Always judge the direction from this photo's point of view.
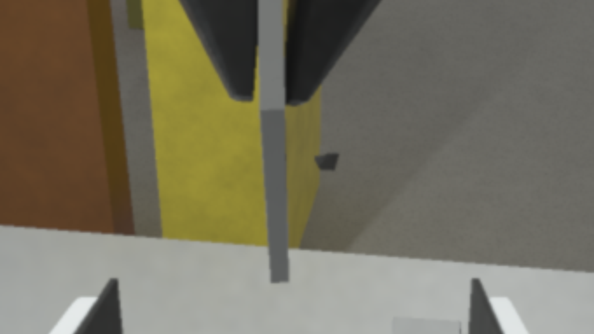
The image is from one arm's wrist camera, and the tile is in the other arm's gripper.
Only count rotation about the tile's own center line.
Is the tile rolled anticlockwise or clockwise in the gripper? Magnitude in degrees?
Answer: Anticlockwise, 9.1°
